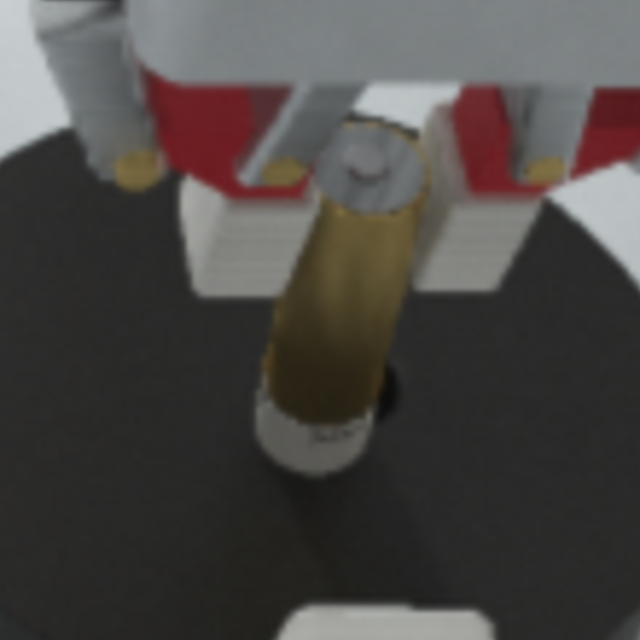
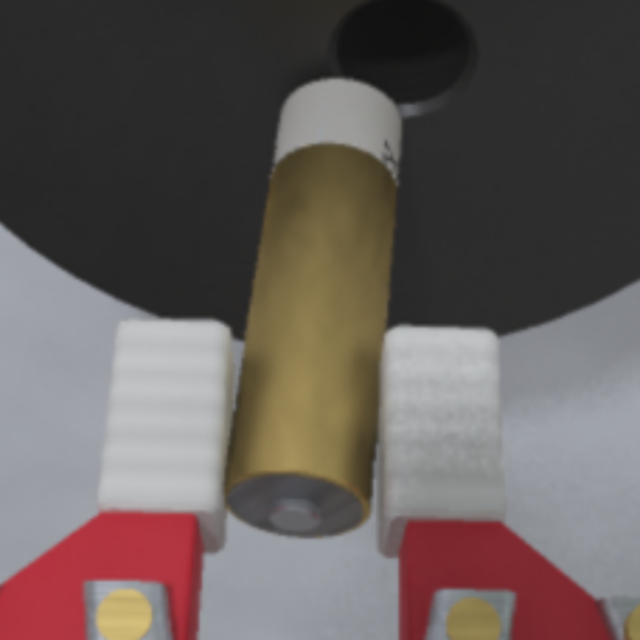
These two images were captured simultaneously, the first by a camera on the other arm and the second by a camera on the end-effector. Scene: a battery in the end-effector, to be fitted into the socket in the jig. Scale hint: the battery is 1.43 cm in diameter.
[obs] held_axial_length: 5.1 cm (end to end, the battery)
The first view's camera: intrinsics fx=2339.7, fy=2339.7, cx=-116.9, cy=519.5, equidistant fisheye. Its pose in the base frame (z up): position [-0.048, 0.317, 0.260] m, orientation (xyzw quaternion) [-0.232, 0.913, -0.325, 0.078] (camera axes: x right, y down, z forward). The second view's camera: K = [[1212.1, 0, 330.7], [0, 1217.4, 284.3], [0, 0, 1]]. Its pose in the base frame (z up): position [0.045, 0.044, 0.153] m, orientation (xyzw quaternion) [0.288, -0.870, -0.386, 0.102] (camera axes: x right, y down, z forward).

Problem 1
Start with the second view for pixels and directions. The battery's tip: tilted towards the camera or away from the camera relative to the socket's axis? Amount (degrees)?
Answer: Towards, 6°

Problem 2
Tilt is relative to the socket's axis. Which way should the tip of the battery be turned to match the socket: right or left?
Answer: Left

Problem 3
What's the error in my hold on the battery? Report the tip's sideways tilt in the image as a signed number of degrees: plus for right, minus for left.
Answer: 3°

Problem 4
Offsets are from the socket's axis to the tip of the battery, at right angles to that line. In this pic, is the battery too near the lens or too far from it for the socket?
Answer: Too far

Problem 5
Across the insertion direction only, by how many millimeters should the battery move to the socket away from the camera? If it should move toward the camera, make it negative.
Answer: -9 mm
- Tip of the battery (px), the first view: (310, 427)
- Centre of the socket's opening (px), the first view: (344, 377)
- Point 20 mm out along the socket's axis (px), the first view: (368, 267)
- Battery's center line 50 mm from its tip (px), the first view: (366, 167)
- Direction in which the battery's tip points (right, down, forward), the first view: [0.03, 0.53, 0.84]
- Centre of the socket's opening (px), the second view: (402, 57)
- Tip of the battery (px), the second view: (341, 121)
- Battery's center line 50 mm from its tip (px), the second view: (295, 507)
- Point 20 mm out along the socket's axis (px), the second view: (401, 176)
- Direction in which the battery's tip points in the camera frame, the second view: [0.09, -0.80, 0.59]
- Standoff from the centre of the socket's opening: 1 mm
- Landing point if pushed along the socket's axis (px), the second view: (341, 116)
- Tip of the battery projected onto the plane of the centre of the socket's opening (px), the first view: (309, 432)
